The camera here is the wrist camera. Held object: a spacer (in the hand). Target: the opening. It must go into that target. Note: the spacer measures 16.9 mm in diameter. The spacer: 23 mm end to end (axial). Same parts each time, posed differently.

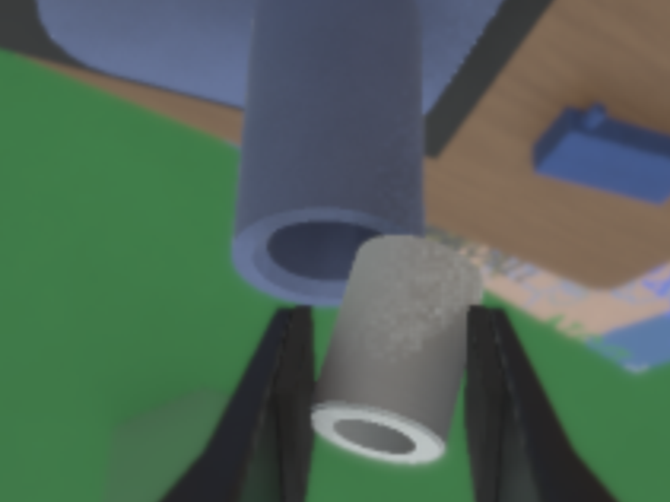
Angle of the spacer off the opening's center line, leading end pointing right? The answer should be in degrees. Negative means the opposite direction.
14
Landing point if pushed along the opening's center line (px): (419, 231)

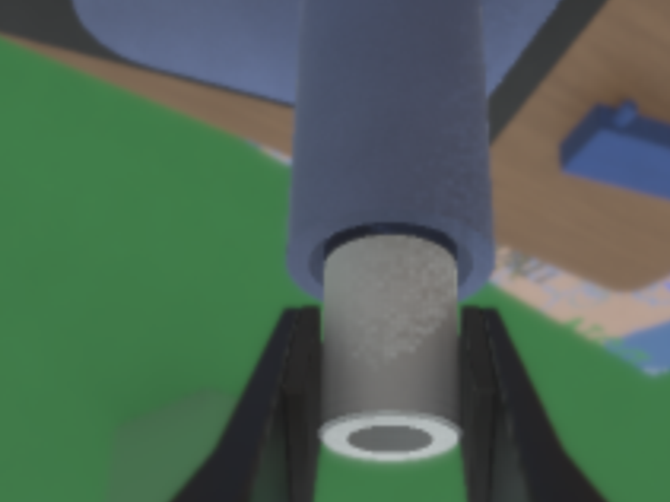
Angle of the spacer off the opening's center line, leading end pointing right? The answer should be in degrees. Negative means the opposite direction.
0
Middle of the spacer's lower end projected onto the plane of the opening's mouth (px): (390, 267)

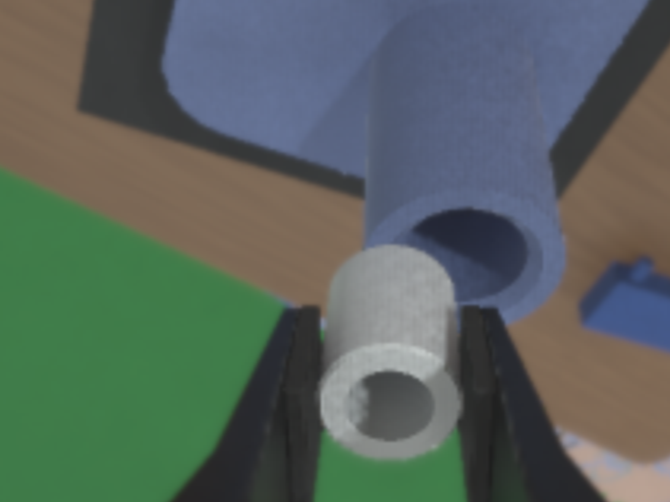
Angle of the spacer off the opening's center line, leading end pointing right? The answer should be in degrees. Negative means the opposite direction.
-1
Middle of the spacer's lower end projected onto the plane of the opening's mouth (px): (391, 287)

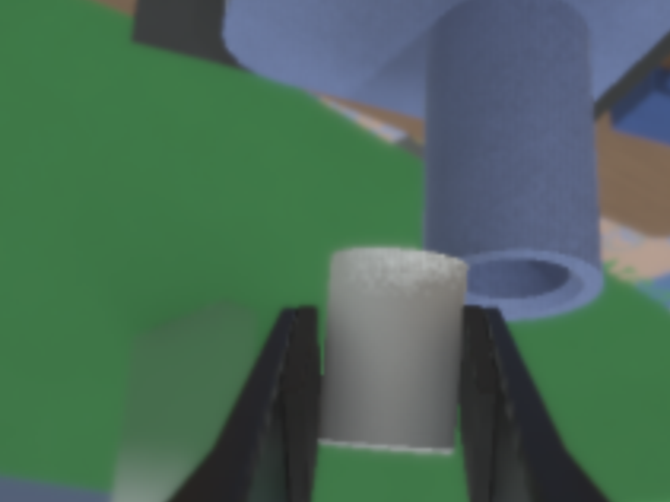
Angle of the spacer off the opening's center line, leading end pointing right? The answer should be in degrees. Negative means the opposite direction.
4
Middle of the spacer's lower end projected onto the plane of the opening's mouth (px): (400, 215)

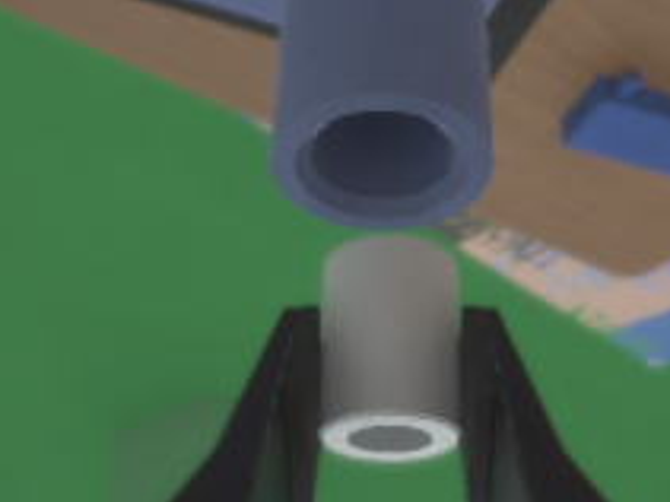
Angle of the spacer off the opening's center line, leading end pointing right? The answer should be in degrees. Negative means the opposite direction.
0
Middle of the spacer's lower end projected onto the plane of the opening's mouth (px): (390, 220)

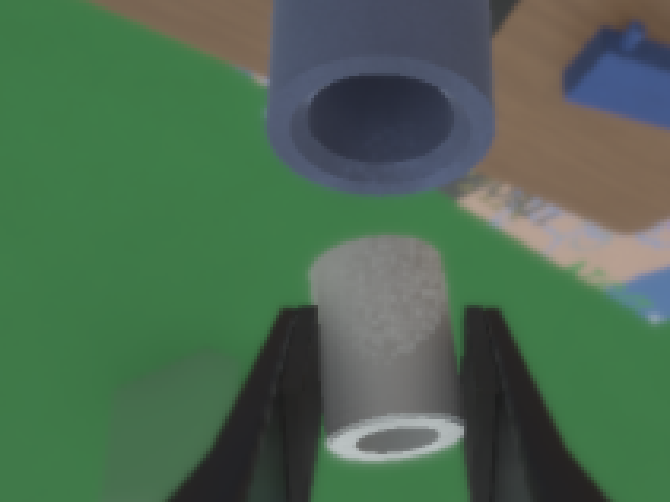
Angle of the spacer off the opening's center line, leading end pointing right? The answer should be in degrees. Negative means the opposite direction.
-7
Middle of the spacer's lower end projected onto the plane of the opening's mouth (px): (376, 199)

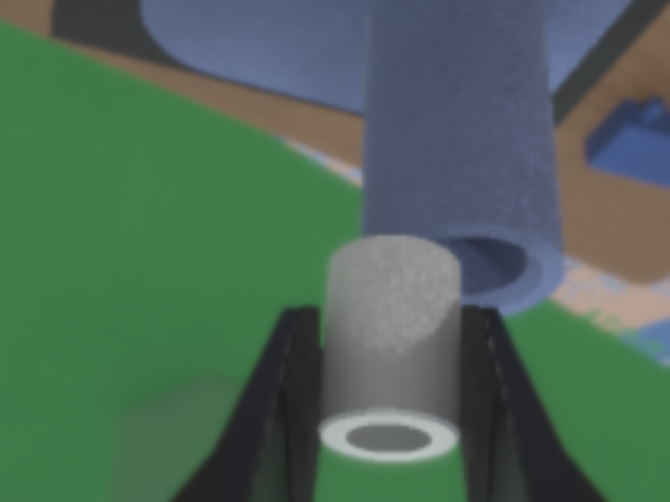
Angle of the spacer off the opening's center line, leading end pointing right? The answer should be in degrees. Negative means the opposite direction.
2
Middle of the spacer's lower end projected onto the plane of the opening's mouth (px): (394, 267)

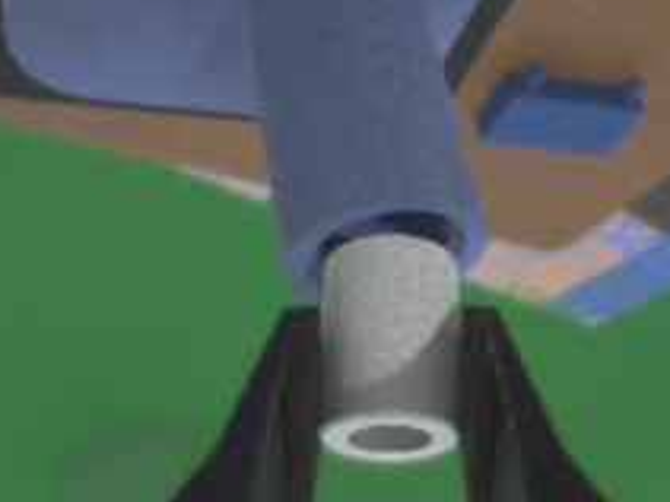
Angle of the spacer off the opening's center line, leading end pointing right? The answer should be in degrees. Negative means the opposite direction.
11
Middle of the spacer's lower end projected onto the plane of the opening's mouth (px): (387, 256)
